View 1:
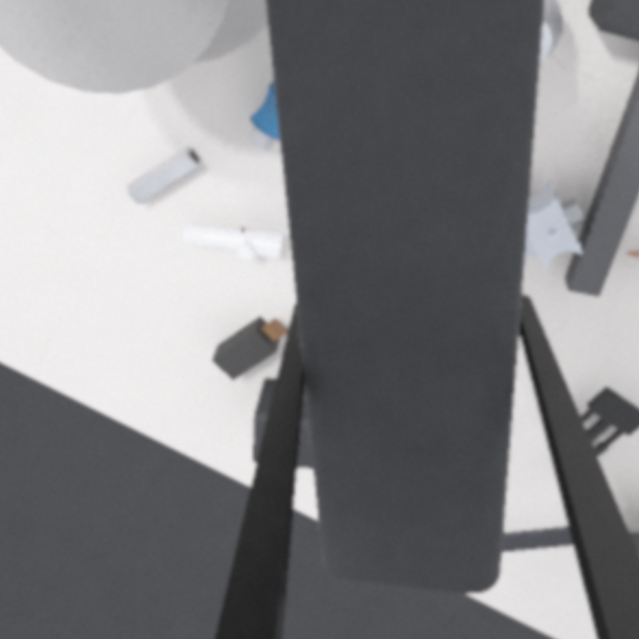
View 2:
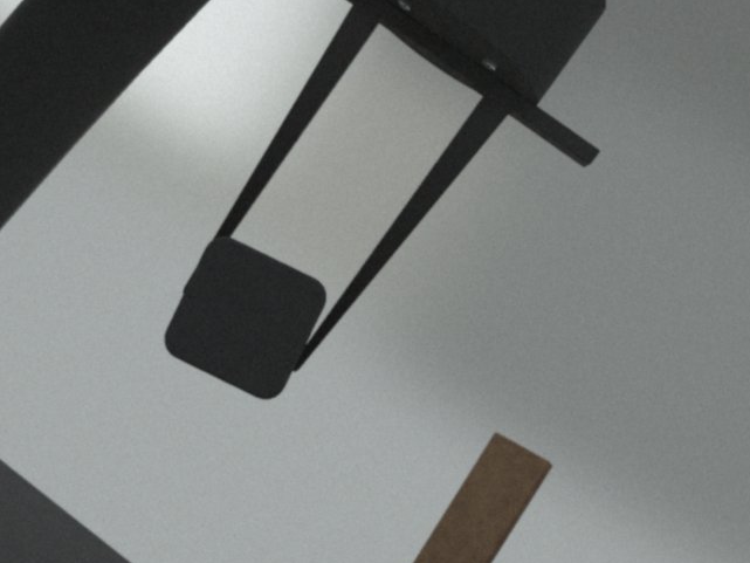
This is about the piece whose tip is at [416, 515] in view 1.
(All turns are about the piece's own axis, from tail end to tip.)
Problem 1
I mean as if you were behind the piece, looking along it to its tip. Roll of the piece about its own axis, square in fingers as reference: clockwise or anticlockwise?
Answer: Clockwise

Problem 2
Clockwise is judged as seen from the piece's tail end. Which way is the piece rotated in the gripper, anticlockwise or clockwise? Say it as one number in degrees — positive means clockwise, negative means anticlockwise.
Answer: 9.2

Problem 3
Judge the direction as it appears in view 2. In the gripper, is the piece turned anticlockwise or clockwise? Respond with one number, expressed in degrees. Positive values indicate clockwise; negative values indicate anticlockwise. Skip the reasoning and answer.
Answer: -9.2

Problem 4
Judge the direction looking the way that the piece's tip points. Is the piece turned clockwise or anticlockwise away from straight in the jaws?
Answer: Clockwise
